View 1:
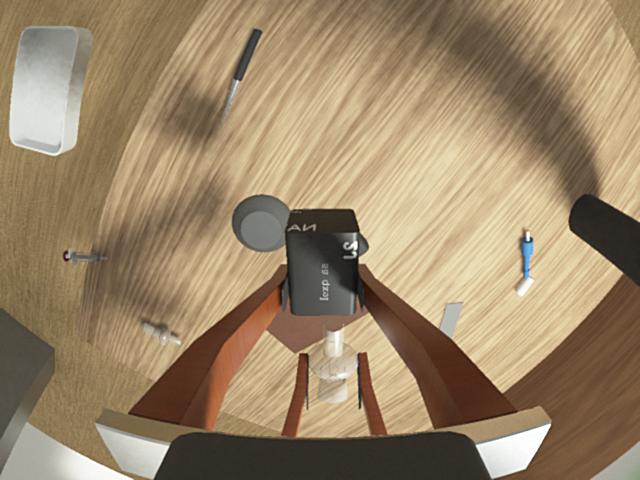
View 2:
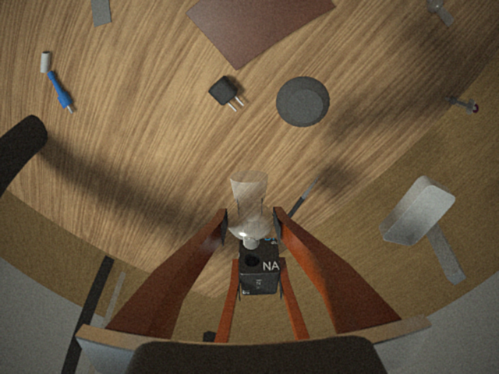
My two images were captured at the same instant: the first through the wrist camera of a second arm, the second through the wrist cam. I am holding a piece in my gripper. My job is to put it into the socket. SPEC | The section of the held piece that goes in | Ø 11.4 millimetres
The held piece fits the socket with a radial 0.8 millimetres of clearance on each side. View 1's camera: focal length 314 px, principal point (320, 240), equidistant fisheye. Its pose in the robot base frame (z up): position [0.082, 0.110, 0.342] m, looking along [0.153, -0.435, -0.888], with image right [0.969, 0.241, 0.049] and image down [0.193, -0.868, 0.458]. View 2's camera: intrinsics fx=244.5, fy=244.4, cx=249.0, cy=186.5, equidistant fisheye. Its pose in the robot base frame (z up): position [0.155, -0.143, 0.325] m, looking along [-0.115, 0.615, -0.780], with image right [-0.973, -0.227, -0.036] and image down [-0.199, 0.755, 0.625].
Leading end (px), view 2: (251, 243)
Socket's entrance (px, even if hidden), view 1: (334, 301)
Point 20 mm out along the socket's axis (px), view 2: (251, 245)
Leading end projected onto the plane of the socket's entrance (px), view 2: (251, 256)
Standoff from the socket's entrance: 19.1 mm
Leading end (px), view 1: (333, 325)
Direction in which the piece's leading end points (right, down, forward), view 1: [-0.01, -0.92, -0.39]
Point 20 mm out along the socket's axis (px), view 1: (333, 330)
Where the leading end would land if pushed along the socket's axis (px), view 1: (334, 297)
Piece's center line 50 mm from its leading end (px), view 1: (332, 383)
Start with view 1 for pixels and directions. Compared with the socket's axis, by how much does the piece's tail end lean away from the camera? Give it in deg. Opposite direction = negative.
0
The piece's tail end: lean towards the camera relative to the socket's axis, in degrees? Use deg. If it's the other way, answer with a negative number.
0
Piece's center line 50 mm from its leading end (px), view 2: (249, 195)
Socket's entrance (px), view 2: (252, 259)
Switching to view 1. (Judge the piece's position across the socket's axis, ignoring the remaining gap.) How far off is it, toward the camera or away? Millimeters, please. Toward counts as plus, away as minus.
-3.1 mm
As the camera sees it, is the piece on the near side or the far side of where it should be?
the far side
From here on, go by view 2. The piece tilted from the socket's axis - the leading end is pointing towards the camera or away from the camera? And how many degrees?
0°
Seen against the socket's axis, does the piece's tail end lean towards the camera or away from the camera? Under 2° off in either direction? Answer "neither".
neither
